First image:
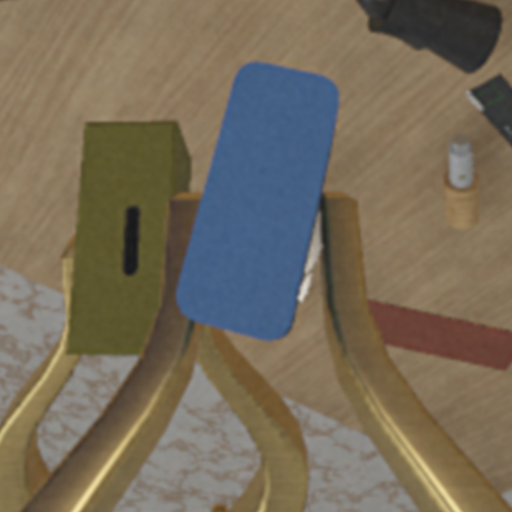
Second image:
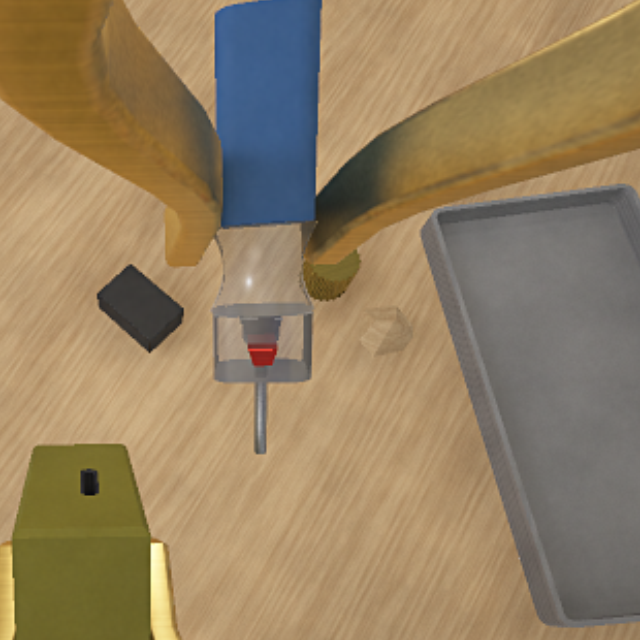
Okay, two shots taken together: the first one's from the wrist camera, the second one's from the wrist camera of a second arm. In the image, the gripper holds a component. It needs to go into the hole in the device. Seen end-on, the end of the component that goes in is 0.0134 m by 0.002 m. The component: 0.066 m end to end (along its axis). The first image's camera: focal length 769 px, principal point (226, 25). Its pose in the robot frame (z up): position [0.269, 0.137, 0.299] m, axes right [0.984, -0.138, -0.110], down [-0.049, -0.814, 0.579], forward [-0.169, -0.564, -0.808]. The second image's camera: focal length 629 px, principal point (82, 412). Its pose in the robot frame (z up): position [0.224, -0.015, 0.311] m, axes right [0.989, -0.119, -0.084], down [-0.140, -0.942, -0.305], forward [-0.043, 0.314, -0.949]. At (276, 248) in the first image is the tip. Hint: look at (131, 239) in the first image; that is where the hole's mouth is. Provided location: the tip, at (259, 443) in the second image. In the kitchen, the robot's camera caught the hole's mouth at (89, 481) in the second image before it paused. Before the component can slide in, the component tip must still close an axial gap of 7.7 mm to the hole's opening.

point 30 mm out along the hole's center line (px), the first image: (104, 215)
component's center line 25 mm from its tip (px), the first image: (272, 233)
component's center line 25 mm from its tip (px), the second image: (261, 303)
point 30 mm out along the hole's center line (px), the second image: (87, 320)
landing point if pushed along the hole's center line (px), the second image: (257, 483)
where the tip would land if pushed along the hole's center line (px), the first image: (276, 253)

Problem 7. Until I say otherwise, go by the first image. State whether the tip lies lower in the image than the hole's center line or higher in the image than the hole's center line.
lower

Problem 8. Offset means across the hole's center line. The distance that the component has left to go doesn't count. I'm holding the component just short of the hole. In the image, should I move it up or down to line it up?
up

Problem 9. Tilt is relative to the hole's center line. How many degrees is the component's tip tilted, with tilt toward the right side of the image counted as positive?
2.6°

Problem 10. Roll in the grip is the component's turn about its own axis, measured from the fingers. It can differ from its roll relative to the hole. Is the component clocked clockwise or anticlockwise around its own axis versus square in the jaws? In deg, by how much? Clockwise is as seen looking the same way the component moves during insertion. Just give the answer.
14.7° clockwise

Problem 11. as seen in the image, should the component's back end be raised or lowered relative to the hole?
it should be raised.

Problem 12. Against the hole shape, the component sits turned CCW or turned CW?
CW

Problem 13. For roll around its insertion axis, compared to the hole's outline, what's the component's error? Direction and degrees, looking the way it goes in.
Clockwise 14.8°
